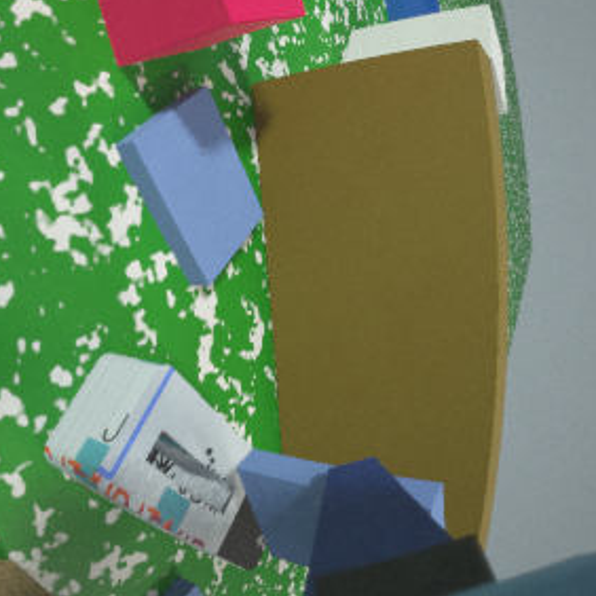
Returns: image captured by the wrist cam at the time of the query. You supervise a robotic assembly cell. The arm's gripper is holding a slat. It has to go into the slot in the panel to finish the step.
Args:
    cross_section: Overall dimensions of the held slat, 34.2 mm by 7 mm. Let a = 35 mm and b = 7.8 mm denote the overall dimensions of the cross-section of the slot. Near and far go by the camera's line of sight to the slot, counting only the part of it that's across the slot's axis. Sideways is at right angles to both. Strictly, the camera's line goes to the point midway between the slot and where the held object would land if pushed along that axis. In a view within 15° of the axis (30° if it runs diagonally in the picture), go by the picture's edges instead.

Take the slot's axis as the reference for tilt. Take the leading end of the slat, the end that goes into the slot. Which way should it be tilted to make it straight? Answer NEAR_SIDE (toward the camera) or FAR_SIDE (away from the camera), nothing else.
NEAR_SIDE
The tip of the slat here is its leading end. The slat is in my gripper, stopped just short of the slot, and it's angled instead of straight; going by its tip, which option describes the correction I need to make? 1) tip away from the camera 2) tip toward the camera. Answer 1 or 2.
2
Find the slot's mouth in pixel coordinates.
(195, 476)
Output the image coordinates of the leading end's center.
(261, 506)
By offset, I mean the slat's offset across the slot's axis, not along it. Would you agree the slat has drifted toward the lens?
No
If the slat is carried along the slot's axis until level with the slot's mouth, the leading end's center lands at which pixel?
(224, 493)
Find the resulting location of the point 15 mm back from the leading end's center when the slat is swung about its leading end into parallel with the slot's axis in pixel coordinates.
(315, 521)
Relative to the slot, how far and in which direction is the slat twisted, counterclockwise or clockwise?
It's twisted 24° clockwise.
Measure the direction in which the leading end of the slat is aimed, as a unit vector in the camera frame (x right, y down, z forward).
[-0.79, 0.06, 0.61]
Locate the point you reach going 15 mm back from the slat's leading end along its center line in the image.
(314, 520)
